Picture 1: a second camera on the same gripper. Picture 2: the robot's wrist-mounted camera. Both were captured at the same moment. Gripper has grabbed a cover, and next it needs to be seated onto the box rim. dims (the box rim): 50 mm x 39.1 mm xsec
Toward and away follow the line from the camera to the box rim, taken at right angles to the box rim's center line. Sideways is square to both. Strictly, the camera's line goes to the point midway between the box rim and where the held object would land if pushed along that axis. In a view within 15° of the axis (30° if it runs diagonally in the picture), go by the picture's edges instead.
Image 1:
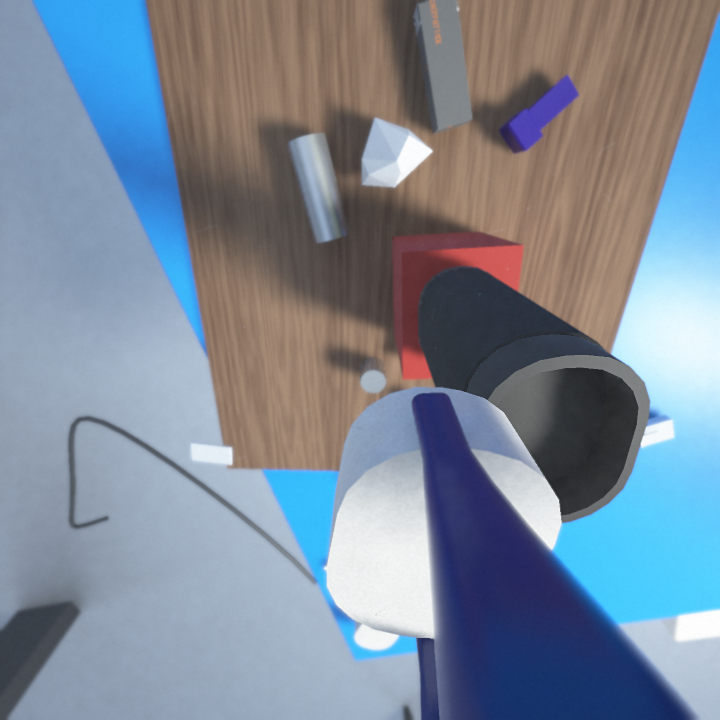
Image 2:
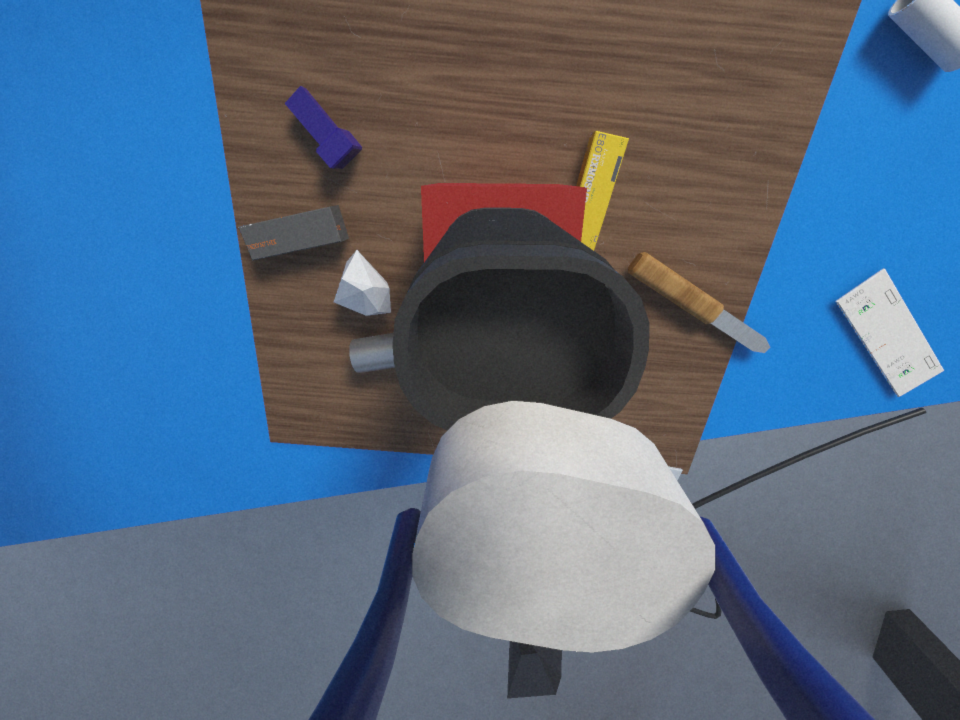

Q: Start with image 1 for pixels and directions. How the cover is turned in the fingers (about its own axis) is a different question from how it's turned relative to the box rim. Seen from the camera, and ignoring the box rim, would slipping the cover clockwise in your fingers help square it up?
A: No
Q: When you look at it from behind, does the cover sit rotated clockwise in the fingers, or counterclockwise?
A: clockwise
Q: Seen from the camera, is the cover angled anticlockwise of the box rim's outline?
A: No
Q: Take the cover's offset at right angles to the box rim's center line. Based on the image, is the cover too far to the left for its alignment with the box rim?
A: Yes
